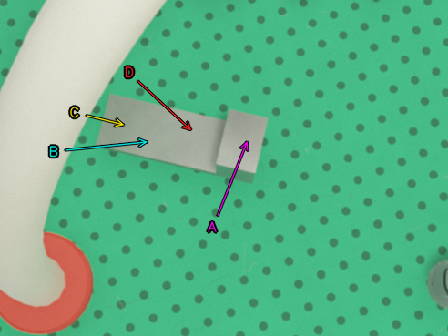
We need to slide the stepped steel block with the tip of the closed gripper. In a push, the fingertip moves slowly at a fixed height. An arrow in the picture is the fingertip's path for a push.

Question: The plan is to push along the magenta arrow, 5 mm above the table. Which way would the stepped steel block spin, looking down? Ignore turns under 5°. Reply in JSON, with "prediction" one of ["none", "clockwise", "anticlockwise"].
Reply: {"prediction": "anticlockwise"}
